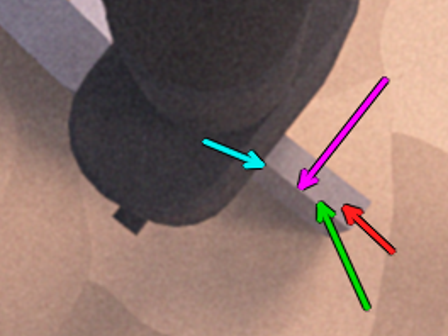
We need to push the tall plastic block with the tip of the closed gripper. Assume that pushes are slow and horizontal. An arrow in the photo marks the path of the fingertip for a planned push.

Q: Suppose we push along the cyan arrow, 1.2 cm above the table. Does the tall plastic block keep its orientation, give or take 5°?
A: Yes
